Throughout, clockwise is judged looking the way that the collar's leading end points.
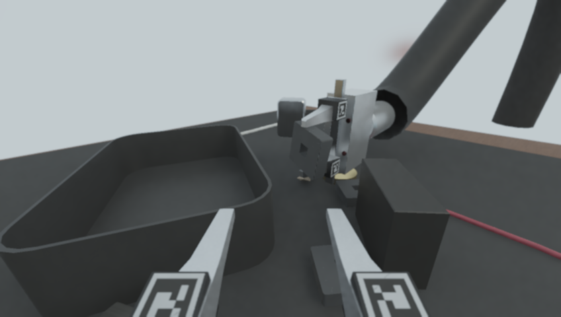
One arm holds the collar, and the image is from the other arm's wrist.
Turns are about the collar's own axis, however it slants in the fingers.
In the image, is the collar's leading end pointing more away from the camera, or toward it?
toward

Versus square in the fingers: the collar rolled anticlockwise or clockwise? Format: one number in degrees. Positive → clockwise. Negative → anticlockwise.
-11

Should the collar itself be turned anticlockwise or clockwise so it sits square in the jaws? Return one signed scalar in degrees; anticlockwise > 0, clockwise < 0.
-11
